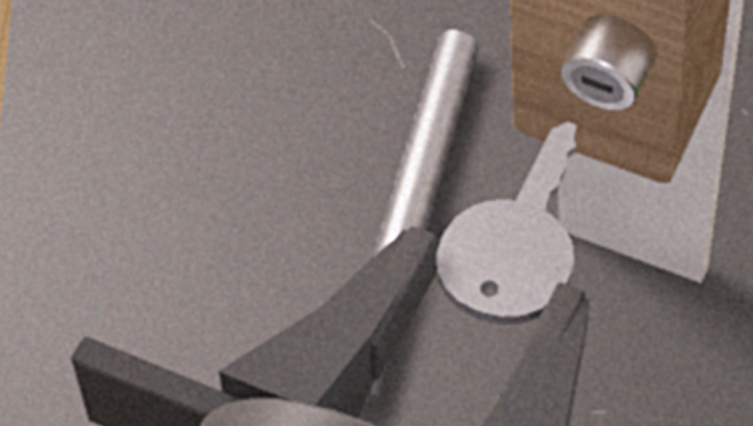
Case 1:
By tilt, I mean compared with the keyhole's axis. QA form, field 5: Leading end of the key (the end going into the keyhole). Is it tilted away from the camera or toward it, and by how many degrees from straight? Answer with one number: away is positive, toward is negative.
3°
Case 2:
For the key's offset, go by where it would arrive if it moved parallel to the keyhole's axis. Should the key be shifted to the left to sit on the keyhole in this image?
No
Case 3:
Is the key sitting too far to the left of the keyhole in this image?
Yes
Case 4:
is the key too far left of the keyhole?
yes
